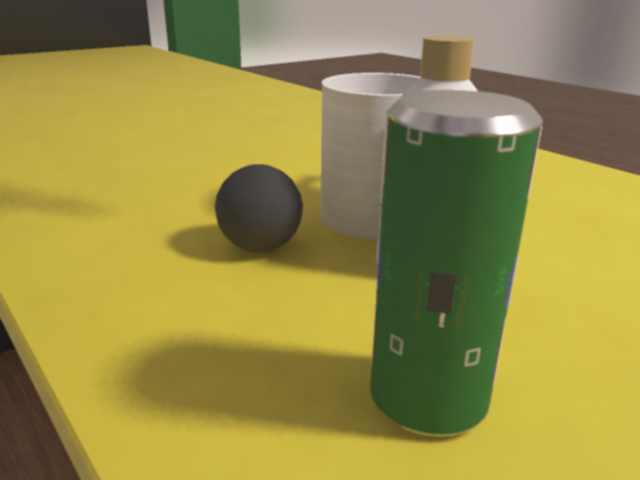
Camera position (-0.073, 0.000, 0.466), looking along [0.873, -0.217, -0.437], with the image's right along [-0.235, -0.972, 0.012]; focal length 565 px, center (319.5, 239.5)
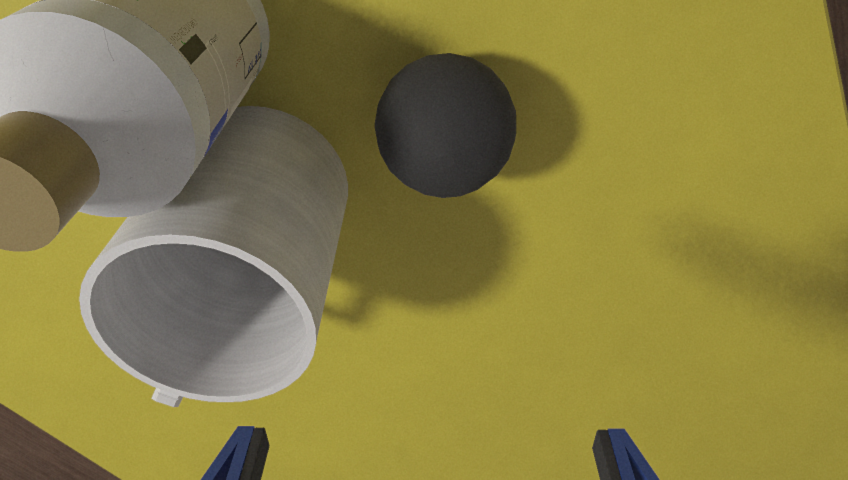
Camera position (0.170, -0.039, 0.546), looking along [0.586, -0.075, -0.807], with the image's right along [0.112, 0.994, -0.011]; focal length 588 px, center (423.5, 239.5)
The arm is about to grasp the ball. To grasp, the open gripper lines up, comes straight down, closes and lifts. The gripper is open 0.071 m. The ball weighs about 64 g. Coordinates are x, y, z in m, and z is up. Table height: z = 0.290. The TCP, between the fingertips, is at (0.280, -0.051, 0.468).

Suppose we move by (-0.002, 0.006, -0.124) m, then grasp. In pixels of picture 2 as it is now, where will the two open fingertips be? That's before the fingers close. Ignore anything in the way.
(353, 155) and (537, 155)

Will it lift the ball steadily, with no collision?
No.

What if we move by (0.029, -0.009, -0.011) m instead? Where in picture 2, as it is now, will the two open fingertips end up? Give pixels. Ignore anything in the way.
(273, 467) and (544, 469)
